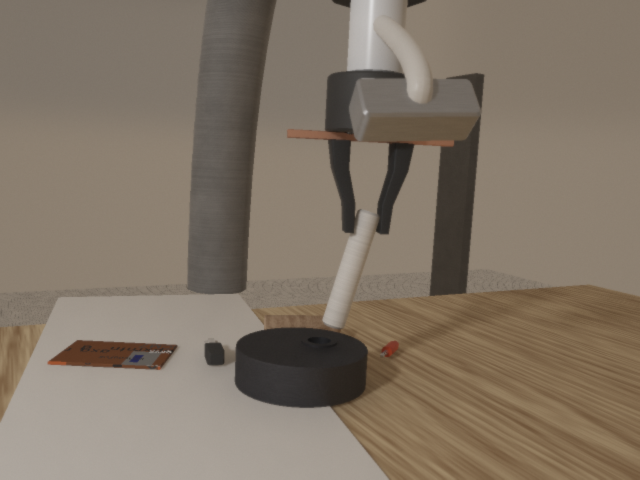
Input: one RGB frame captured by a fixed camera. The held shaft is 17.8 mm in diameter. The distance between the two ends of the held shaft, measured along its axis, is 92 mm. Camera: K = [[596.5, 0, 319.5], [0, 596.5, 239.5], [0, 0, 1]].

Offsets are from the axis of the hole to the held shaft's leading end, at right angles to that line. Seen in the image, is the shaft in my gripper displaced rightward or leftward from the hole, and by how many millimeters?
Rightward, 10 mm

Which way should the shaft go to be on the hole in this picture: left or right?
left

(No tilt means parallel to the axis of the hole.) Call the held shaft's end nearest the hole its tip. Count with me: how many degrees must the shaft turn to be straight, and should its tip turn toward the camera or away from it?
3 degrees, away from the camera.

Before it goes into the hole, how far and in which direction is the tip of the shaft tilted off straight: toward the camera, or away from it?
3° toward the camera

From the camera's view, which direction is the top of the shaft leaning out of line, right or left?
Right

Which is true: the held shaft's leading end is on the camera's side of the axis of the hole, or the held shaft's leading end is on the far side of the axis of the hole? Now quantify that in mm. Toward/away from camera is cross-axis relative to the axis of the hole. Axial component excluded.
Hard to tell from this view: probably between 6 mm to the camera's side and 5 mm to the far side. I'd look again from closer, or from another side.

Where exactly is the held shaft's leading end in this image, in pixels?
(332, 325)

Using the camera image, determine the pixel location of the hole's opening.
(319, 340)

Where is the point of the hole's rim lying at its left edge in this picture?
(307, 339)

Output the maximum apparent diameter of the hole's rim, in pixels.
23 px

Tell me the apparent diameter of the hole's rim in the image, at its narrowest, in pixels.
7 px

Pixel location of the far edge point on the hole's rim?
(319, 336)

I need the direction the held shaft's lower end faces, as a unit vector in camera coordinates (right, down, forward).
[-0.30, 0.95, 0.07]

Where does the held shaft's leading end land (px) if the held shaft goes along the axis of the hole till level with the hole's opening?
(331, 340)
